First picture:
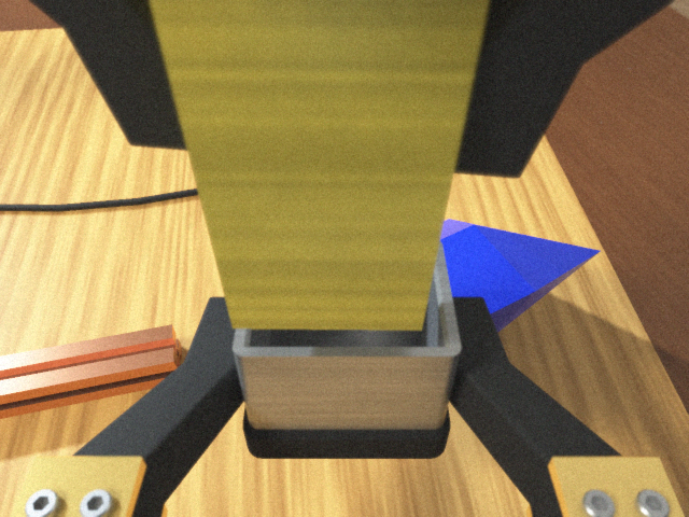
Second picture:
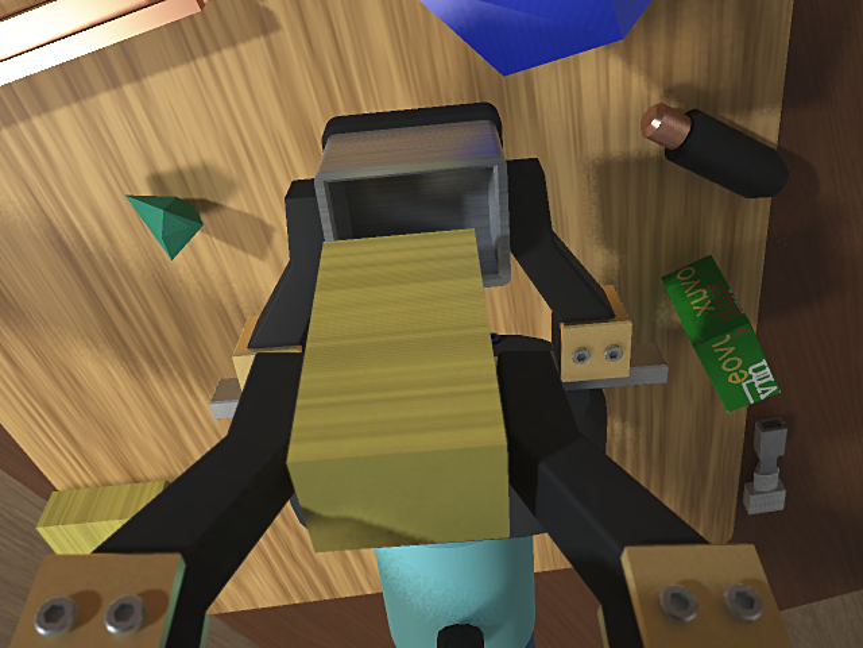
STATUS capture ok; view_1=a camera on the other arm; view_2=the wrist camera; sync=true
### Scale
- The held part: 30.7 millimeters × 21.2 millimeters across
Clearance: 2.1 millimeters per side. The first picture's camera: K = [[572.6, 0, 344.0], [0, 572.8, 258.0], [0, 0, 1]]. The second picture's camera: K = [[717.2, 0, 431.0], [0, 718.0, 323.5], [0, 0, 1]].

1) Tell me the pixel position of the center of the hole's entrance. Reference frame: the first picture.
[346, 291]

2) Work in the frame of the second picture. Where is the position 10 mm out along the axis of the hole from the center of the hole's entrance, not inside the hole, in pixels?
[416, 252]

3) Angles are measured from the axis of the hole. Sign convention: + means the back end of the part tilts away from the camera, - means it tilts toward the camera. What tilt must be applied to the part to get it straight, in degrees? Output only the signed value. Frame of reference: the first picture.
+5.8

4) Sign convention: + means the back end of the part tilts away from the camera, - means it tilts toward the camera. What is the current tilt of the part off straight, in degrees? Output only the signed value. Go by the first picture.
-5.8

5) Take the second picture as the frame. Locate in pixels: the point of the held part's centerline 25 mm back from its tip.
[404, 355]

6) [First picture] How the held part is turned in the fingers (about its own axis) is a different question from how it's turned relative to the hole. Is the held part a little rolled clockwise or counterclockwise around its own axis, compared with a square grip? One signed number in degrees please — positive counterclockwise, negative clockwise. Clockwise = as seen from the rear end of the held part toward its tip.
6.2

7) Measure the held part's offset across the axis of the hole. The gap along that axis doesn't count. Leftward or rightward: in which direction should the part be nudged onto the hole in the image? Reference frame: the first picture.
Rightward

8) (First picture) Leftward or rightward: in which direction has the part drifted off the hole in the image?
Leftward

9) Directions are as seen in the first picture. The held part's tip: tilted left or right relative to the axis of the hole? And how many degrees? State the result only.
0.4° left

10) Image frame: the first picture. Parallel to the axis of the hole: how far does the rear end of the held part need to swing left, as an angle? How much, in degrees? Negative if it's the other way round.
0.4

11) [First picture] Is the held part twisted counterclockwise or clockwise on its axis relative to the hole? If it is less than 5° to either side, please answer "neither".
neither

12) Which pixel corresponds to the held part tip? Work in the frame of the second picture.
[404, 278]

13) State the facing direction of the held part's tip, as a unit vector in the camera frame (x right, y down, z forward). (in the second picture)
[-0.03, -0.62, 0.79]

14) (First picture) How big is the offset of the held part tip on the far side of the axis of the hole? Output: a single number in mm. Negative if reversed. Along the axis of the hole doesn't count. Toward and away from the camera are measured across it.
-5.9

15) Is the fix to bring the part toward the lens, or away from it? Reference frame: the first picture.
Away from the lens, 5.9 mm.

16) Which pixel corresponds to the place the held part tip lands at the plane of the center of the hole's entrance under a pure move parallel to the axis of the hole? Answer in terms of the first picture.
[329, 314]

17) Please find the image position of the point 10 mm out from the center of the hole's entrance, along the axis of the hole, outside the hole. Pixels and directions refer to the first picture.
[346, 253]

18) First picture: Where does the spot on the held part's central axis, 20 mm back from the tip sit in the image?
[327, 194]

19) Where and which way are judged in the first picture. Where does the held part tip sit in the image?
[328, 278]

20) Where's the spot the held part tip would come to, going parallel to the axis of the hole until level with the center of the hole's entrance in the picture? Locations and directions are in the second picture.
[405, 257]

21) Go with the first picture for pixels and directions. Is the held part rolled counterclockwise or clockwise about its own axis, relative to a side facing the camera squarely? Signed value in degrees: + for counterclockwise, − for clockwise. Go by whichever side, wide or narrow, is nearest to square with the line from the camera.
-2.2

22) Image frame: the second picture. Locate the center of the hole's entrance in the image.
[416, 231]

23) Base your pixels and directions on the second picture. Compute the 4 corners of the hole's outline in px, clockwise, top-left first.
[327, 183], [493, 168], [499, 275], [346, 289]

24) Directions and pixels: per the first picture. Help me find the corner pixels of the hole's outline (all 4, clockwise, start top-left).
[263, 246], [430, 246], [445, 344], [248, 344]

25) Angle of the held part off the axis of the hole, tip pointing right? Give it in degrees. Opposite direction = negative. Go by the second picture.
-1.3

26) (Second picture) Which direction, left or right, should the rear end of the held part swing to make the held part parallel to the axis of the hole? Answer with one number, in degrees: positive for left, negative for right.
1.3
